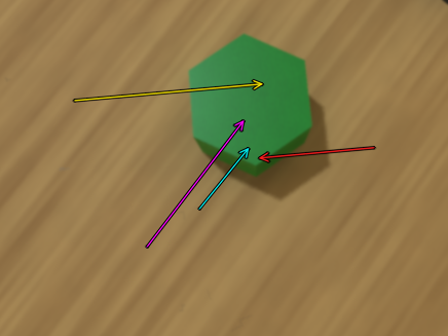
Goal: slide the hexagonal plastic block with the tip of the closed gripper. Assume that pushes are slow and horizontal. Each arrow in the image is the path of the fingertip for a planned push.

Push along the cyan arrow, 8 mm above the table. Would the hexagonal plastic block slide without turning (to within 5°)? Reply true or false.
false

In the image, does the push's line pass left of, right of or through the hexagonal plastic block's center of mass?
Right of it

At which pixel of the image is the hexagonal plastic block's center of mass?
(250, 109)

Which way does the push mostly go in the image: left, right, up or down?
up

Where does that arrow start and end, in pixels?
From (199, 208) to (248, 148)
